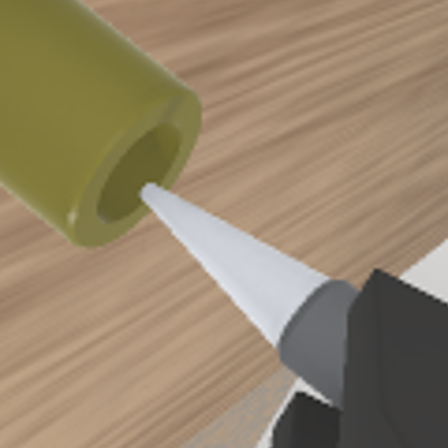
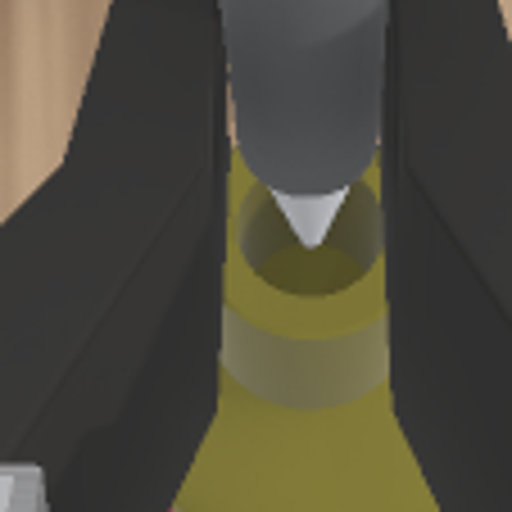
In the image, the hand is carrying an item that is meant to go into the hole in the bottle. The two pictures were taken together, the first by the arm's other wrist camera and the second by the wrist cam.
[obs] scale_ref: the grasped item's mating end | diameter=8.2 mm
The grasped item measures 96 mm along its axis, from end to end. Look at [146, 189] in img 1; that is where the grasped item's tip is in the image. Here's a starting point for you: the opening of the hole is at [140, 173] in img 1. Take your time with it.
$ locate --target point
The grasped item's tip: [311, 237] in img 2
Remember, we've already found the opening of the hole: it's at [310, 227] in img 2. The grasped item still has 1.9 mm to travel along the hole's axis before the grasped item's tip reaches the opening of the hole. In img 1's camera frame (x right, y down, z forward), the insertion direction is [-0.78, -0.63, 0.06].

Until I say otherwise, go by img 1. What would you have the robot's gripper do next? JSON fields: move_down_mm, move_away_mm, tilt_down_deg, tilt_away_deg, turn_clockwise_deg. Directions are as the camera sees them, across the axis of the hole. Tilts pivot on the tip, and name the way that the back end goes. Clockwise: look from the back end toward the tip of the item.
{"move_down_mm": -0.8, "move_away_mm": 1.3, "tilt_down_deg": 1, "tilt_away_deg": 1, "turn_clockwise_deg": 0}
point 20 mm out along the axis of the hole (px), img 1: [303, 304]
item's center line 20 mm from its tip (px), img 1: [312, 320]
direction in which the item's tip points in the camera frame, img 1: [-0.78, -0.62, 0.08]
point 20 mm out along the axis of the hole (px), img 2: [311, 121]
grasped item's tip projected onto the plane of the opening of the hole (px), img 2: [311, 245]
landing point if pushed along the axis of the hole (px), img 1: [130, 177]
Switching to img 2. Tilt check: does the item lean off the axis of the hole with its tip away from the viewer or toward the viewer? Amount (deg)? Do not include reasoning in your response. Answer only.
0 degrees
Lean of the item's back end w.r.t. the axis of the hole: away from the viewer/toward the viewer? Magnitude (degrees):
0 degrees
